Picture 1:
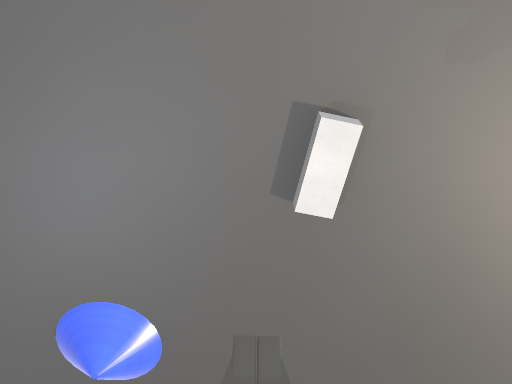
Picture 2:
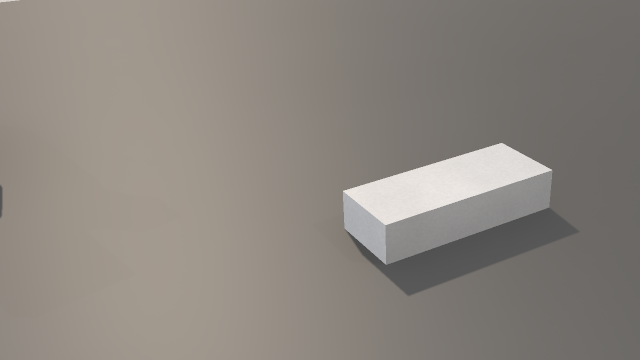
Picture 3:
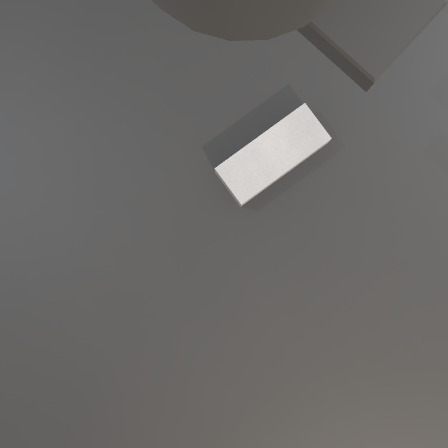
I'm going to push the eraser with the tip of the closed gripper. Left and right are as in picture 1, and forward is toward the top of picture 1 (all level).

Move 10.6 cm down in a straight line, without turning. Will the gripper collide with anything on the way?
No.
